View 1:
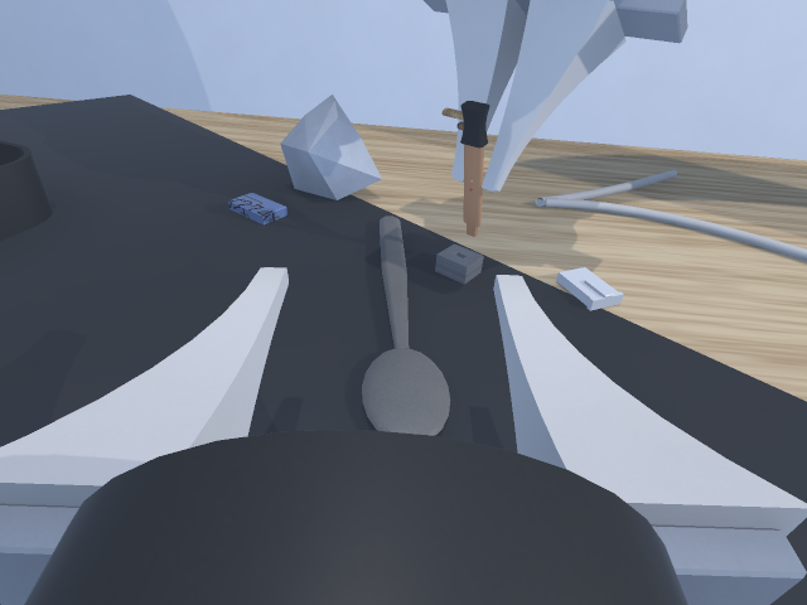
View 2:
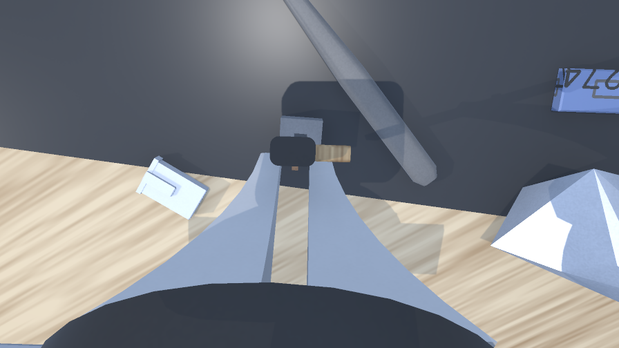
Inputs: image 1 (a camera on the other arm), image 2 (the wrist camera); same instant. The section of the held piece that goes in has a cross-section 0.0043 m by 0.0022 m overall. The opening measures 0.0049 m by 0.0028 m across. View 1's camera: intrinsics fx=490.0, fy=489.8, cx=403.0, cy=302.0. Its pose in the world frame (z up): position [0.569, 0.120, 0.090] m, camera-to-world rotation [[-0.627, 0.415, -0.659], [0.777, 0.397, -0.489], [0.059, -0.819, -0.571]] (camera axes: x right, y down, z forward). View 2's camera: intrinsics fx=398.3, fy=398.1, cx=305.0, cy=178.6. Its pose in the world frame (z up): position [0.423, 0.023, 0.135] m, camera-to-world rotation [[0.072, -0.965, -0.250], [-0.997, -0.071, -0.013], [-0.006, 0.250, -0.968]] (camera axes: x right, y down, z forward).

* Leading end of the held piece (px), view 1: [471, 234]
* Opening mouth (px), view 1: [460, 255]
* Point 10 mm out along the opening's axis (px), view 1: [463, 234]
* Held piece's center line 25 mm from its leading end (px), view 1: [473, 185]
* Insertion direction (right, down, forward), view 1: [-0.06, 0.82, 0.57]
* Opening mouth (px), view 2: [300, 137]
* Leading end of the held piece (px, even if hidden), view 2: [297, 157]
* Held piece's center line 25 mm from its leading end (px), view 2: [295, 155]
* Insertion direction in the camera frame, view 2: [0.01, -0.25, 0.97]
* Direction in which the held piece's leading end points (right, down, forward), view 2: [-0.01, -0.03, 1.00]
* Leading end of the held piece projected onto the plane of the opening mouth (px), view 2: [297, 153]
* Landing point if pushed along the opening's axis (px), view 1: [469, 250]

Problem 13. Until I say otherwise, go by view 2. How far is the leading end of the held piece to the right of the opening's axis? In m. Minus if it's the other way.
-0.001

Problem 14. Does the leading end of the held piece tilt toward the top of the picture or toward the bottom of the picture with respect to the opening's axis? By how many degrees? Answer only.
13 degrees down

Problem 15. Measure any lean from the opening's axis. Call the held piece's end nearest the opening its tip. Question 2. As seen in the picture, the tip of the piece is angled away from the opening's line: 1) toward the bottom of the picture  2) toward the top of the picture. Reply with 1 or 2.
1

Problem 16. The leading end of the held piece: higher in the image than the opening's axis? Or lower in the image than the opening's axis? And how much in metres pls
0.006 m lower

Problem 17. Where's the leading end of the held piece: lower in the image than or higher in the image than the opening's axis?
Lower

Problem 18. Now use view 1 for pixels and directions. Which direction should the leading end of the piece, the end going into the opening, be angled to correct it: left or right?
left

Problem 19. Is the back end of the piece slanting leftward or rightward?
It slants leftward.
